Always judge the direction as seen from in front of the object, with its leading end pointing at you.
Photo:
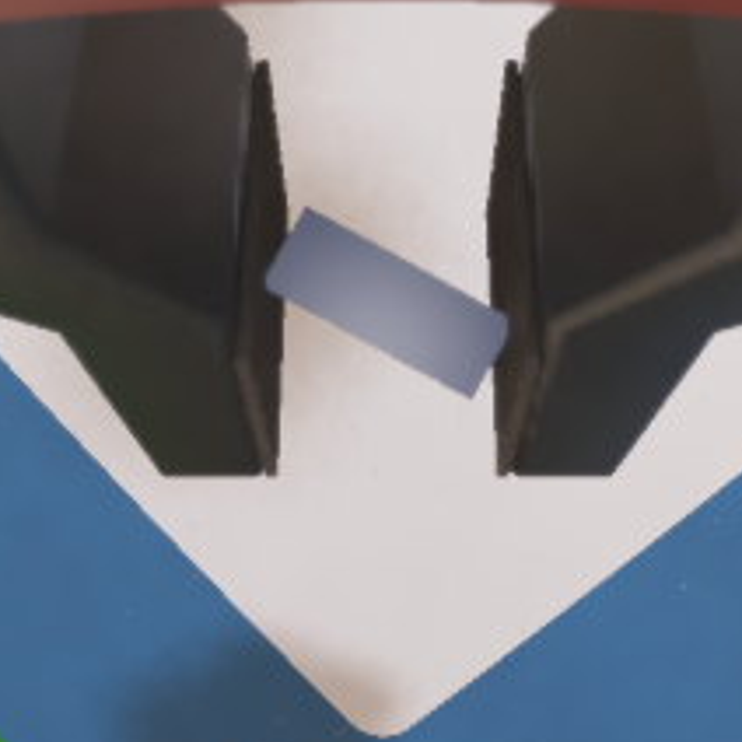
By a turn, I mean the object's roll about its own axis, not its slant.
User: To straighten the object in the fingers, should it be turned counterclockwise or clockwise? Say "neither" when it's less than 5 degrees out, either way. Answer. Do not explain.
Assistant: Clockwise
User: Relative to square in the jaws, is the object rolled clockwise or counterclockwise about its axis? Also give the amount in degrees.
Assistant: Counterclockwise, 29 degrees
